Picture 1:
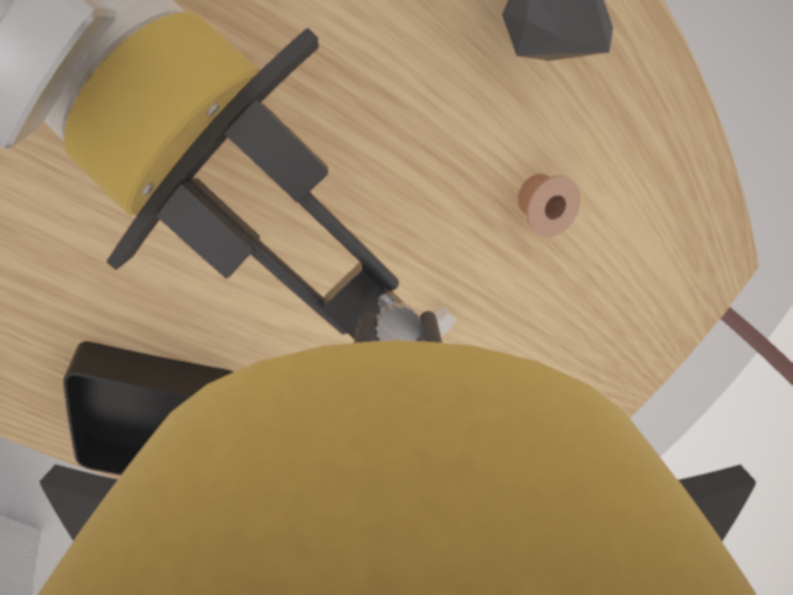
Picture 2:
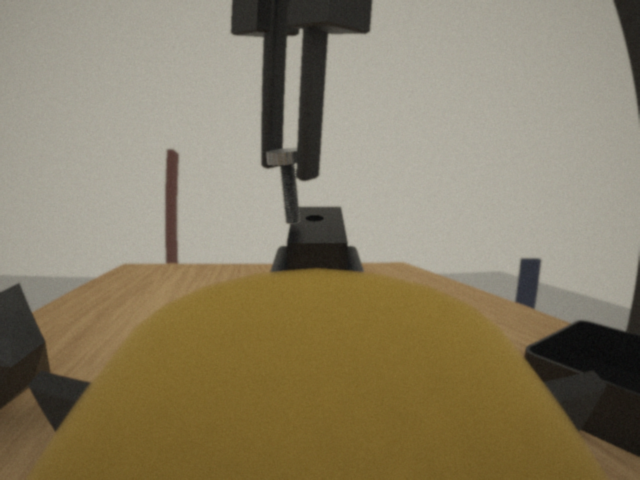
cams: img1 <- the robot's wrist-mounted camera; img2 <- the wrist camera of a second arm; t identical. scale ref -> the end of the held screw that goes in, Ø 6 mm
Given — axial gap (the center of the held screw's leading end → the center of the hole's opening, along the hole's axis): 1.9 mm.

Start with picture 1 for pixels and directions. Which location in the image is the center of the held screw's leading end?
[385, 301]
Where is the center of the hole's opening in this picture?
[385, 328]
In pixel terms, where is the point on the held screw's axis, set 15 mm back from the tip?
[392, 315]
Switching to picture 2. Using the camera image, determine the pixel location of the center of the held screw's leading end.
[292, 221]
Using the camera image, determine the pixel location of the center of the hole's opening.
[314, 218]
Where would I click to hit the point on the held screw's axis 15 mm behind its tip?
[289, 183]
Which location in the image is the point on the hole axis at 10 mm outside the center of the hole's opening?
[314, 194]
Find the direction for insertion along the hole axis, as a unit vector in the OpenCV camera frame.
[0.00, 0.89, 0.47]
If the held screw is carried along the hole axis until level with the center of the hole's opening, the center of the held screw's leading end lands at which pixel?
[293, 226]
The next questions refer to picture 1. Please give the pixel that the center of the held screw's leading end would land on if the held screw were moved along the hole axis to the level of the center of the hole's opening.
[385, 299]
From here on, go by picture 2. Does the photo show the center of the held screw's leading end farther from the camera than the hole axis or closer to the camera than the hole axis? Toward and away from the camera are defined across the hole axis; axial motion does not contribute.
Closer
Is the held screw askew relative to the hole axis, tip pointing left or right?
Right
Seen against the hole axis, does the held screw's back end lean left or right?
Left
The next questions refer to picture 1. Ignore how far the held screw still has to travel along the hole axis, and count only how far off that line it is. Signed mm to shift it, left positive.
1.8 mm
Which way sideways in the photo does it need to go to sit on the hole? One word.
left
